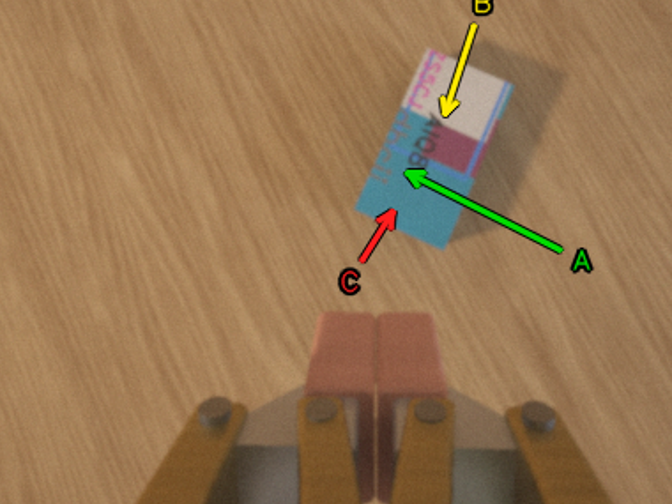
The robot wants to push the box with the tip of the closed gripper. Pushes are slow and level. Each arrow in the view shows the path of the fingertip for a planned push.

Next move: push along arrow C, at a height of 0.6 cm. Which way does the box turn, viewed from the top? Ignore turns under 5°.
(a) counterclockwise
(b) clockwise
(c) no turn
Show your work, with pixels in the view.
The push goes from (362, 260) to (392, 212).
In the view, it goes mostly up.
The center of mass is at (432, 150).
The push's line passes through the center of mass.
Pushing up, through the center of mass, slides it with almost no turn.
Answer: c
